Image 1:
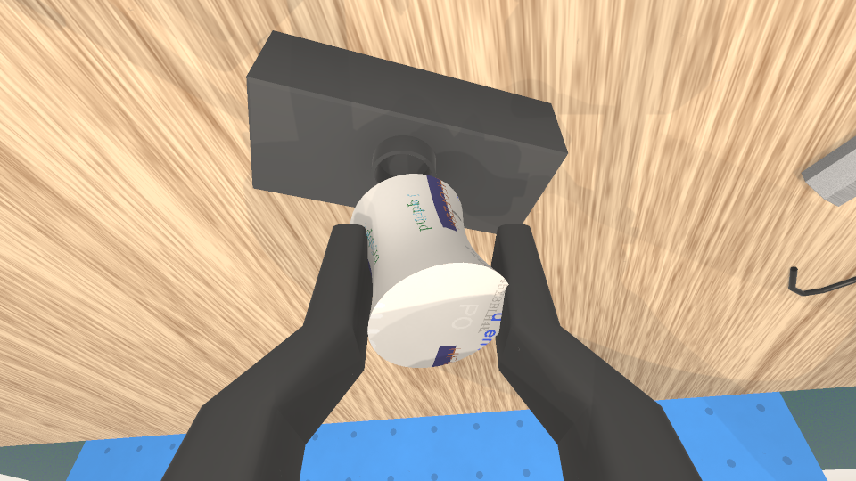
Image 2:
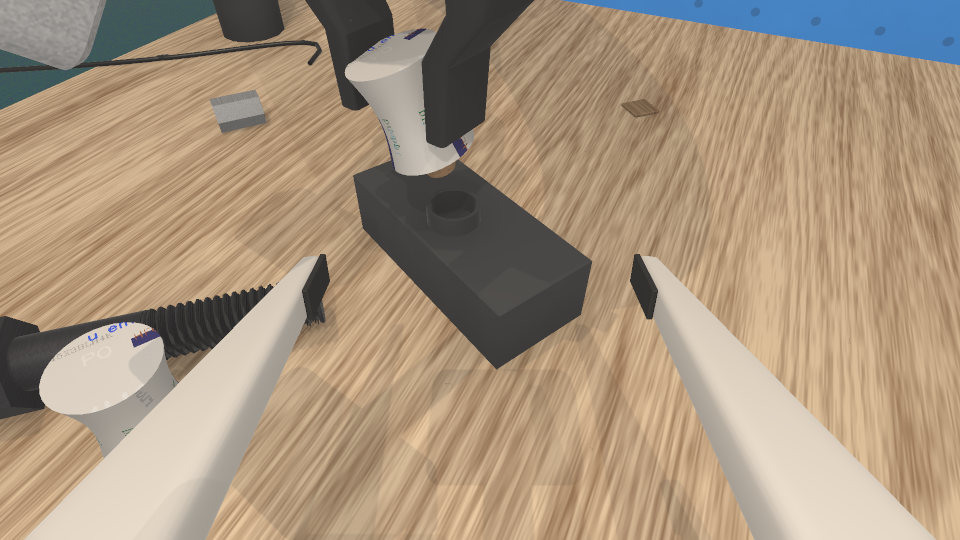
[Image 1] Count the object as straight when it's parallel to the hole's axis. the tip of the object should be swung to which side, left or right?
right
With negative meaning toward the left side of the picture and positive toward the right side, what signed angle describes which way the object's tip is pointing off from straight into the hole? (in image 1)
-13°
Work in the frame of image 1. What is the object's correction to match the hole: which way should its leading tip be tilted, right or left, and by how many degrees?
Right, 13 degrees
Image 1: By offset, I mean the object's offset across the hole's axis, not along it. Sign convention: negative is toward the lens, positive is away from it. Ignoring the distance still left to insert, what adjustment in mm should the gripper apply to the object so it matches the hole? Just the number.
5
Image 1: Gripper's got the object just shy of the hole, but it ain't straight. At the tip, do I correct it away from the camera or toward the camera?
Toward
